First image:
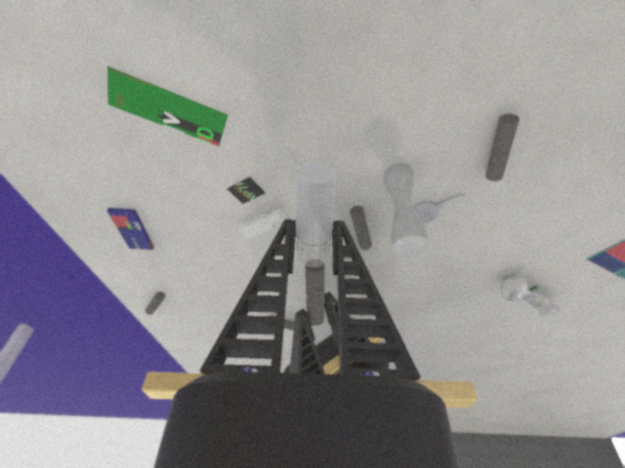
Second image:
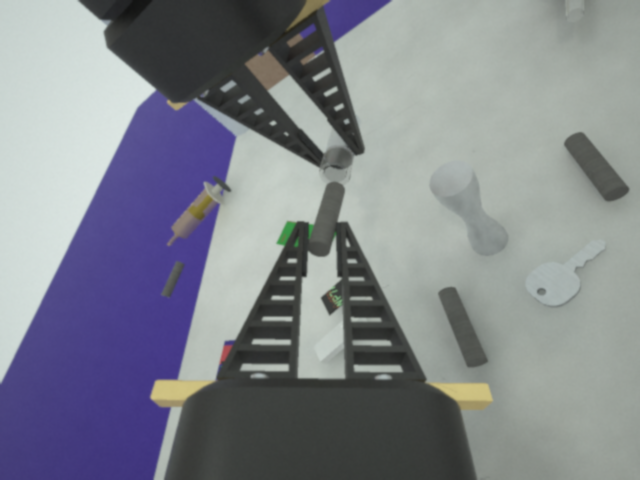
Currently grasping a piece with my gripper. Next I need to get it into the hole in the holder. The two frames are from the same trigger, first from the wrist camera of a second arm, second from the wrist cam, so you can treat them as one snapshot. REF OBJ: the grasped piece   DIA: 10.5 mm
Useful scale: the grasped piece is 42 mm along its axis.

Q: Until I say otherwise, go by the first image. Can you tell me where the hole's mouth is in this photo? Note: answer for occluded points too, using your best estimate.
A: x=313, y=254
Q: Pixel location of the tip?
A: x=314, y=265
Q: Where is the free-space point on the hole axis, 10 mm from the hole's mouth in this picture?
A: x=312, y=268
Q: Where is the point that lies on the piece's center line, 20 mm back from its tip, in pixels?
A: x=315, y=292
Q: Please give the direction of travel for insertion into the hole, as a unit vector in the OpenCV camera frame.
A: [0.02, -0.77, -0.64]
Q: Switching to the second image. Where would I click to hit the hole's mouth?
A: x=334, y=174
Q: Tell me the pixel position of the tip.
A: x=335, y=189
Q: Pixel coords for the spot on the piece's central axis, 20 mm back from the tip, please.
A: x=327, y=215
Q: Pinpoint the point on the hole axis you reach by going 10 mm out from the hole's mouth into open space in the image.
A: x=331, y=187
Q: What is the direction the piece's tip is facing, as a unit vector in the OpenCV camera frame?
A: [0.21, -0.73, 0.65]
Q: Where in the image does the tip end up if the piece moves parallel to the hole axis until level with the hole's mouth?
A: x=338, y=177
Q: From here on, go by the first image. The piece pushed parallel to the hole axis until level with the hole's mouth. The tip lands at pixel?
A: x=315, y=251
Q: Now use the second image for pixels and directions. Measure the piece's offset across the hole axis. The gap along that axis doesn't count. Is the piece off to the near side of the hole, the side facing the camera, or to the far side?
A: far
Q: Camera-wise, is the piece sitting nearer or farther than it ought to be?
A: farther
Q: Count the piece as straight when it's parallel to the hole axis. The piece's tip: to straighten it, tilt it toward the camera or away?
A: Toward, by 4.4°.
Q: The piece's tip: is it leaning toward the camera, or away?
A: away
